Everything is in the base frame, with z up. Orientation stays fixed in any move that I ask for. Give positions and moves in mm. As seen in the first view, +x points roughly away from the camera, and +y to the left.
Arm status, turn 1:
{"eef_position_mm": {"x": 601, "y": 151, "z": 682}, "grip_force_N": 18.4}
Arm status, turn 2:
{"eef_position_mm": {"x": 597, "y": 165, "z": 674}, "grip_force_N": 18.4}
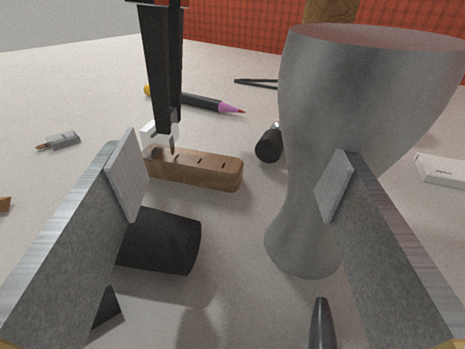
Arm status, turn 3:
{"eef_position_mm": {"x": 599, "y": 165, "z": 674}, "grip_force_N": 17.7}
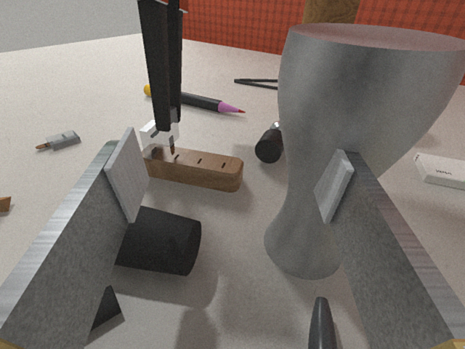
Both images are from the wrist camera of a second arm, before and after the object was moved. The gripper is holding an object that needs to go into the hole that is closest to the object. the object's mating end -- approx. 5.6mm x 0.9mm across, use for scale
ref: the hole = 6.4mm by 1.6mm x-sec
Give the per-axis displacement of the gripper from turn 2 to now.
{"x": 2, "y": 0, "z": 0}
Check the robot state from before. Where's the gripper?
{"x": 599, "y": 165, "z": 674}
